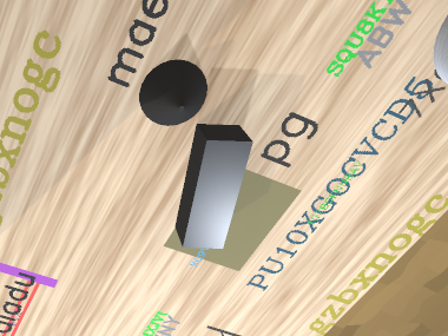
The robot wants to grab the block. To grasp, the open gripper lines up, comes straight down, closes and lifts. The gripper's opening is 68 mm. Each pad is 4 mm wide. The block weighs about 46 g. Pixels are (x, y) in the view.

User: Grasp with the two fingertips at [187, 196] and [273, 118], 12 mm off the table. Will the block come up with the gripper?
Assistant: No.
